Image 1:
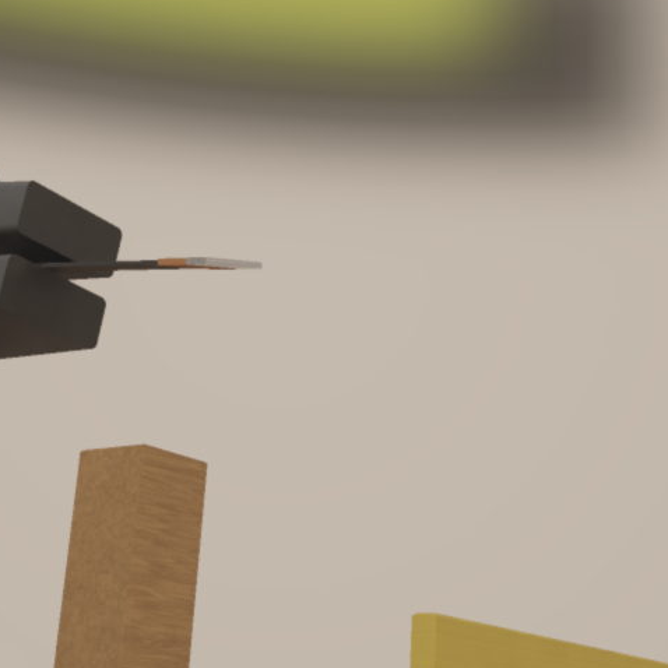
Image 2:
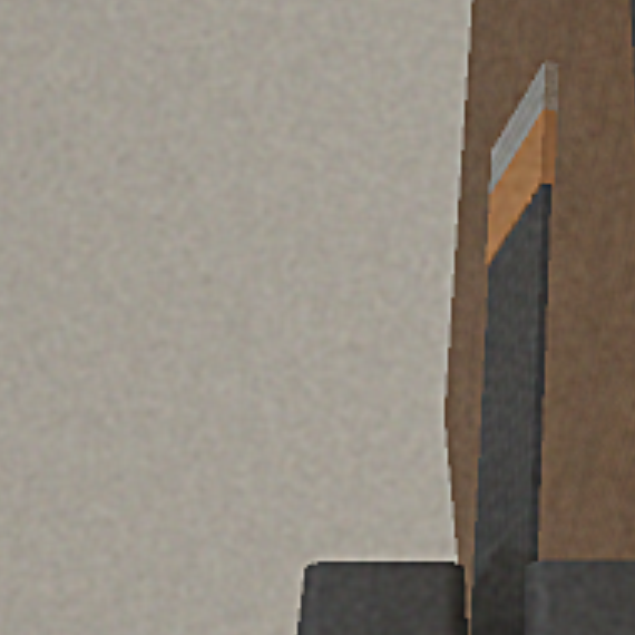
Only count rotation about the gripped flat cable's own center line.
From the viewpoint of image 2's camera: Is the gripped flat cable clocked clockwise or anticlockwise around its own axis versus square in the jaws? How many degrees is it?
17 degrees clockwise

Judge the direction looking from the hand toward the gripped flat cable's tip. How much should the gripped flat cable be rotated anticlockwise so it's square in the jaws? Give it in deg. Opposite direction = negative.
+17
